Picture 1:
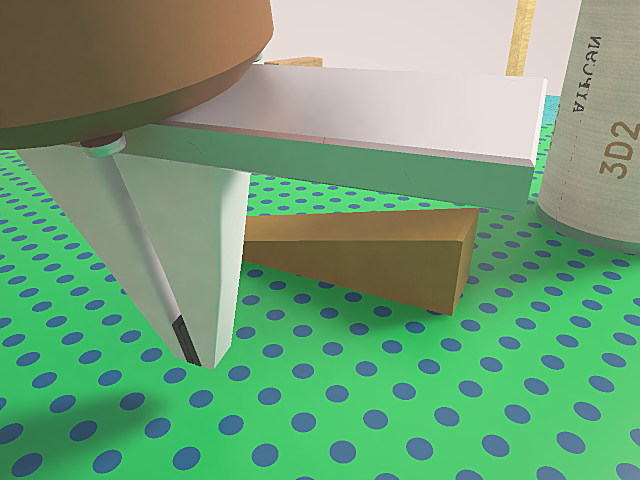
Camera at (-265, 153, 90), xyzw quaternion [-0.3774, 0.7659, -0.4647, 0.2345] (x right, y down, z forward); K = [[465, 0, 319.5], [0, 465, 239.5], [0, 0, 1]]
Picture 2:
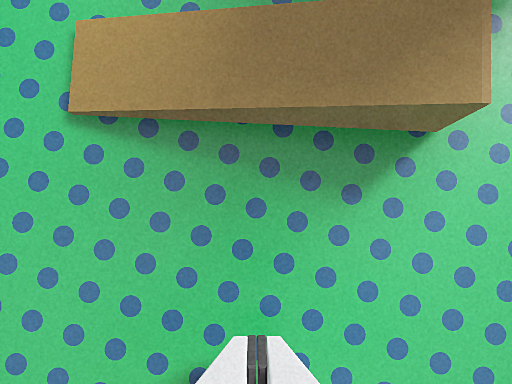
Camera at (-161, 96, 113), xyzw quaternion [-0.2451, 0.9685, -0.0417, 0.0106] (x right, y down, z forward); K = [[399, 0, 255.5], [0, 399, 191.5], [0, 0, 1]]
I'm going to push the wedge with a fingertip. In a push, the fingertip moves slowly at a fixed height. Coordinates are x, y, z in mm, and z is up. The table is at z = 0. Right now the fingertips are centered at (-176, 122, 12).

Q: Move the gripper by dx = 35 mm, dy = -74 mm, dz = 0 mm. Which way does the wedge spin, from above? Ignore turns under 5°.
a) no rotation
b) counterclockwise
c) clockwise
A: c
